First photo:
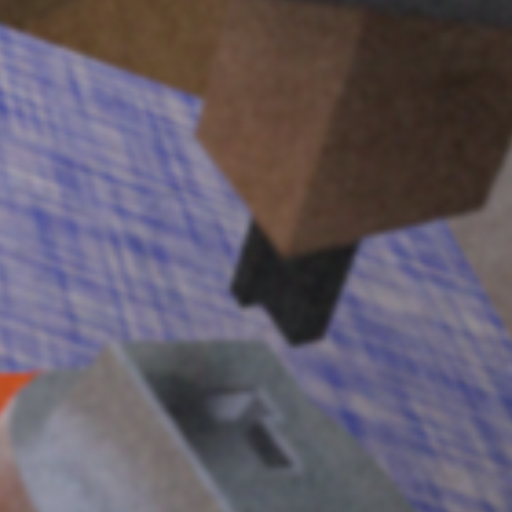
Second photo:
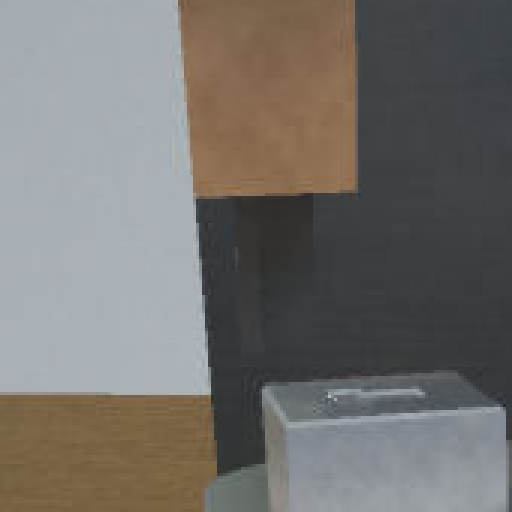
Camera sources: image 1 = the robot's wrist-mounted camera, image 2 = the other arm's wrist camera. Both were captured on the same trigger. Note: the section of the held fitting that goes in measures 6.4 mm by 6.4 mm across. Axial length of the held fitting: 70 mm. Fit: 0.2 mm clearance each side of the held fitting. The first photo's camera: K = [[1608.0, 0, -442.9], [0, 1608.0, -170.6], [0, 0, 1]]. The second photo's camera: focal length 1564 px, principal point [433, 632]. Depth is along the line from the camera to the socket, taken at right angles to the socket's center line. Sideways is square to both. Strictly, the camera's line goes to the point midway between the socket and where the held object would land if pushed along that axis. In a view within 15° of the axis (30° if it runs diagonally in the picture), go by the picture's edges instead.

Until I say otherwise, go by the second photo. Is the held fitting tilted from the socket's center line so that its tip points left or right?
left
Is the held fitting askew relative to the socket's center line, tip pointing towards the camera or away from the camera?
away
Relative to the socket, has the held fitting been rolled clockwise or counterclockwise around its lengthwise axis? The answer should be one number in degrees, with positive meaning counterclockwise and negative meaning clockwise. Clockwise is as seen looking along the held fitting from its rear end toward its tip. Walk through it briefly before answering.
Across its tip, its midline runs from [240, 337] to [315, 333]
Matched to the socket, that would run from [241, 339] to [315, 332]
So it's rolled about 4° clockwise
Answer: -4
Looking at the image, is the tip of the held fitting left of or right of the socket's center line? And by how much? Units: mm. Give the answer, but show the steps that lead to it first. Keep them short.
Tip at [278, 335], socket at [377, 394]
Gap along the axis ≈ 4.5 mm
Pushed straight in, it lands at [281, 388]
Its miss has a component of 95.0 px left
Scale that way ≈ 11.78 px/mm
Offset = 95.0 / 11.78 = 8.1 mm
Answer: 8.1 mm left
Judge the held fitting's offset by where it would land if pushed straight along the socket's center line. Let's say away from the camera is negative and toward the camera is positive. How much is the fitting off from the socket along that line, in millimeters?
-5.2 mm
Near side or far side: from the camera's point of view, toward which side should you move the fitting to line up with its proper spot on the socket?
Near side
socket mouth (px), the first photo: [256, 428]
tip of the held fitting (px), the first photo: [284, 314]
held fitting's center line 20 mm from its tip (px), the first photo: [342, 147]
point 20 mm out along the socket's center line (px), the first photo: [409, 254]
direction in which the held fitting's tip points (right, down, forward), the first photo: [0.05, 0.80, 0.60]
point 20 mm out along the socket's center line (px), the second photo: [365, 144]
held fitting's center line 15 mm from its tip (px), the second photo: [270, 172]
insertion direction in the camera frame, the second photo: [0.04, 0.94, 0.33]
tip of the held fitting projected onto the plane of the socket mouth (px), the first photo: [253, 350]
